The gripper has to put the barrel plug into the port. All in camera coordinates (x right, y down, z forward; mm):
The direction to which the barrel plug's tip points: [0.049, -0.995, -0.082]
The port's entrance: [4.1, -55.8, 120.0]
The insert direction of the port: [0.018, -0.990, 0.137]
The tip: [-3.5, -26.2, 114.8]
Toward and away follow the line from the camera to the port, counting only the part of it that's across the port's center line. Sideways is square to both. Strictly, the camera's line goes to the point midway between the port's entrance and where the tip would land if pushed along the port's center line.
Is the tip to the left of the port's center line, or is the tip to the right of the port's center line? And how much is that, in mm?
left, 7.0 mm
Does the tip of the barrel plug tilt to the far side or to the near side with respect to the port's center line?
near side
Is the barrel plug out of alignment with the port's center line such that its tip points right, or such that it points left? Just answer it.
right
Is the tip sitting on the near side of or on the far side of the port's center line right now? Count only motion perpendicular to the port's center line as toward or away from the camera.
near side
